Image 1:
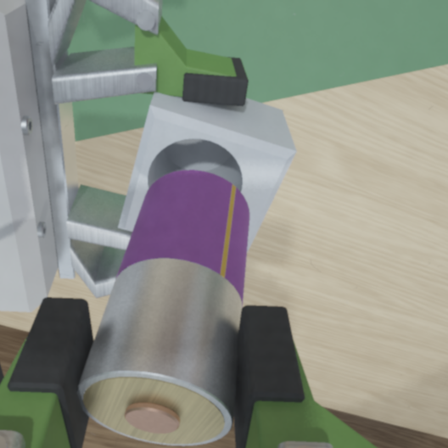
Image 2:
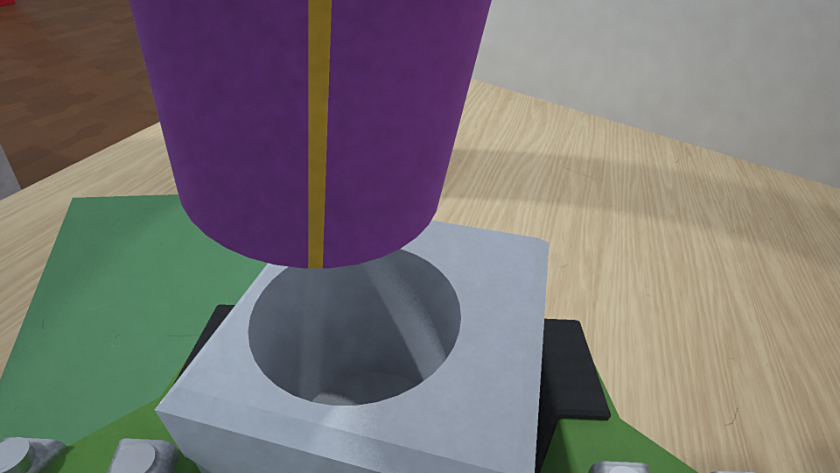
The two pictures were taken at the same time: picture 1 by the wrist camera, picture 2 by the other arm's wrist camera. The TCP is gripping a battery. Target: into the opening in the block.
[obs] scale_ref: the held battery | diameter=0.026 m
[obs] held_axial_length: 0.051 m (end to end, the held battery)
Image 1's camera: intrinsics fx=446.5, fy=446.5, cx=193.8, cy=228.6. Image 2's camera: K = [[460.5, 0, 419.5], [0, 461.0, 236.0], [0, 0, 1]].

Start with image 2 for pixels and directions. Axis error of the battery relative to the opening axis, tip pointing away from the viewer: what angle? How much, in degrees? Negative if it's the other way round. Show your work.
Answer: If it were straight, the battery would be seen about 59° from end-on
It's seen about 52° from end-on
Its back end leans 59 - 52 = 7° toward the viewer, so its tip points away from the viewer
So: 7

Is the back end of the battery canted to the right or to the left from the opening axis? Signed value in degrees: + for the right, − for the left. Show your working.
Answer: Tip at [316, 176]
10 mm back along its center line: [318, 86]
If it were straight, that would be at [302, 80]
The difference has a component of 14.9 px to the right
At about 11.4 px/mm, that's 14.9 / 11.4 = 1.3 mm
Its back end leans asin(1.3 / 10) = 7° that way, so its tip points to the left
So: 7

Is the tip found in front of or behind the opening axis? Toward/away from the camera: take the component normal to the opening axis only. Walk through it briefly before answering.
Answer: Image 2: tip at [316, 176], opening at [356, 310]
Image 1: tip at [196, 212], opening at [194, 183]
Let g be the gap along the axis, d the offset away from image 2's camera, and s the offset to the right in image 2
s ≈ -2.6 mm
In image 2 it looks 14.3 mm out along the axis: 0.68 g + 0.74 d + 0.02 s = 14.3
In image 1 it looks 0.8 mm across the axis (right is positive): 0.97 d + 0.23 s = 0.8
Solving: g = 19.5 mm, d = 1.4 mm
So: behind
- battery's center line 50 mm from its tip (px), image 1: [153, 414]
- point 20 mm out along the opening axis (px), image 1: [192, 222]
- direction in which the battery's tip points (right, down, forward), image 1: [0.14, -0.68, 0.71]
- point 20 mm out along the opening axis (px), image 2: [342, 177]
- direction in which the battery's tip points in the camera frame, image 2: [-0.17, 0.70, 0.69]
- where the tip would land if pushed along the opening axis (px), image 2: [335, 305]
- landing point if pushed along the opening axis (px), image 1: [198, 174]
